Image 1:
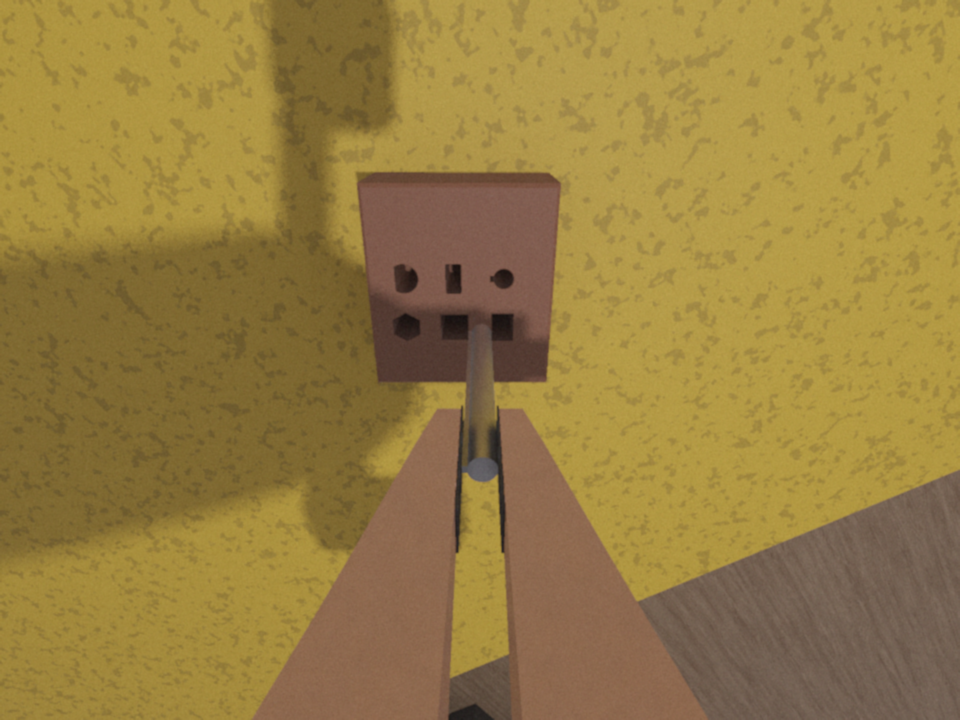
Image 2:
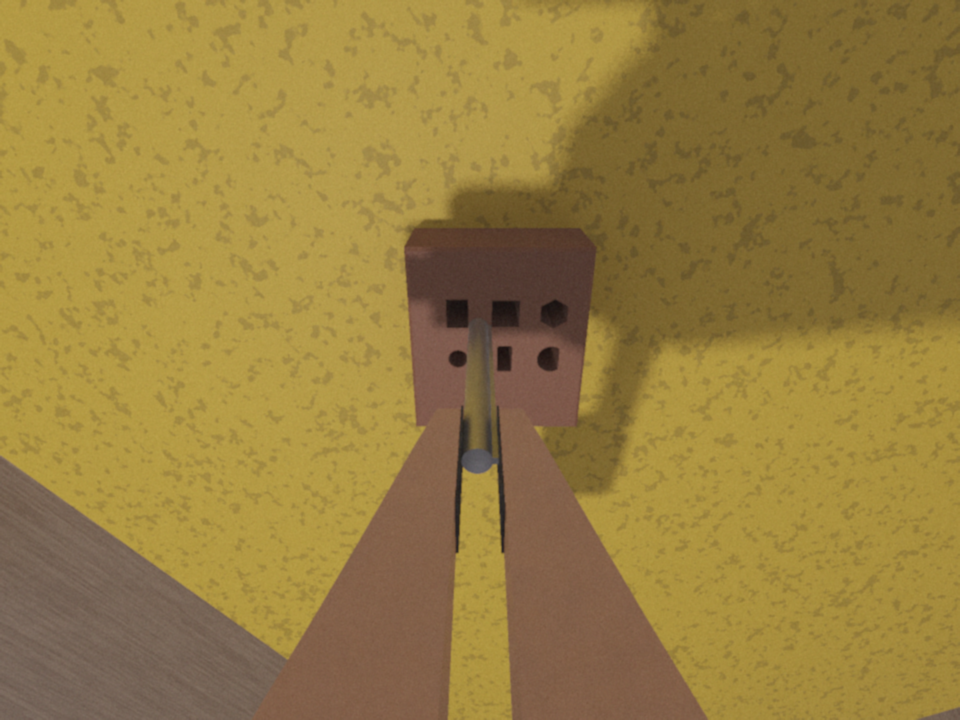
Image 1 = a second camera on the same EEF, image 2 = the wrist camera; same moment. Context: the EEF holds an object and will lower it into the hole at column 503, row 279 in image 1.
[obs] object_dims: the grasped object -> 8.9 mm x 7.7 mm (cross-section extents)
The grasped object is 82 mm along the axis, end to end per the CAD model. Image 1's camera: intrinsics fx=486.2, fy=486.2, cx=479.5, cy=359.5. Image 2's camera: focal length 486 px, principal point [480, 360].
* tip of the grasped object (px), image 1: [481, 333]
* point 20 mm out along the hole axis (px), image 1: [506, 296]
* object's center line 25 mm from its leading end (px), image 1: [481, 362]
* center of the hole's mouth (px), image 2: [458, 359]
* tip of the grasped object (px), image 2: [478, 327]
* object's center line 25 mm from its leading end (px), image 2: [478, 355]
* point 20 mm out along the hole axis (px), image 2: [456, 382]
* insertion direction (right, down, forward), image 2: [0.00, -0.46, 0.89]
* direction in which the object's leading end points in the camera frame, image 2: [0.00, -0.46, 0.89]
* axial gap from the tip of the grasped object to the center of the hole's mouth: 10 mm
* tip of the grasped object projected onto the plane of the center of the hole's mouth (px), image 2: [478, 317]
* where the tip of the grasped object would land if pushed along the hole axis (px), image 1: [481, 323]
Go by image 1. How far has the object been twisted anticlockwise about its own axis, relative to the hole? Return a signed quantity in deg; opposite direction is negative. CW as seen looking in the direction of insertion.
0
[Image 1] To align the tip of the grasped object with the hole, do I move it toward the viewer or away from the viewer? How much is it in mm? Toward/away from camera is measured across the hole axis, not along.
18 mm toward
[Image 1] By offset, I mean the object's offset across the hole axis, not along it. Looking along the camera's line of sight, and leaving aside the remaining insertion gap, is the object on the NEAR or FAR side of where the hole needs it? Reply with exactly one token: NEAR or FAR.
FAR
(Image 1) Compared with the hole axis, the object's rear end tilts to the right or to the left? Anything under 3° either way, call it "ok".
ok
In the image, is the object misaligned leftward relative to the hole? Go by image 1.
Yes
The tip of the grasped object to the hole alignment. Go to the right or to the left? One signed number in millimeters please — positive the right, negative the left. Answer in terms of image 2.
-8
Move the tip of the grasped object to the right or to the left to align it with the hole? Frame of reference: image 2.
left
